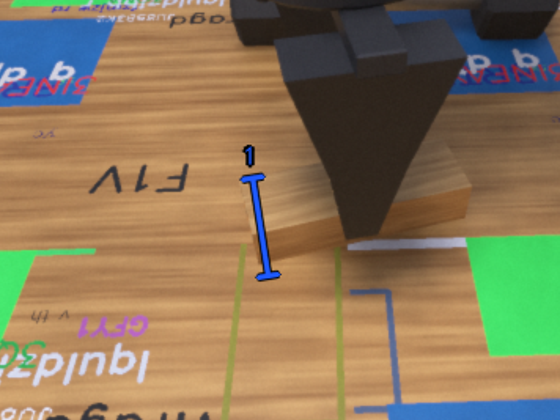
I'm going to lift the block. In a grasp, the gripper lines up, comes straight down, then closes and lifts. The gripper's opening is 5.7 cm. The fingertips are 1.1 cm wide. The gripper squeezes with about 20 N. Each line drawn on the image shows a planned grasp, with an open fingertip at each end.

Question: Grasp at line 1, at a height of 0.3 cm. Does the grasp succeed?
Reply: Yes.
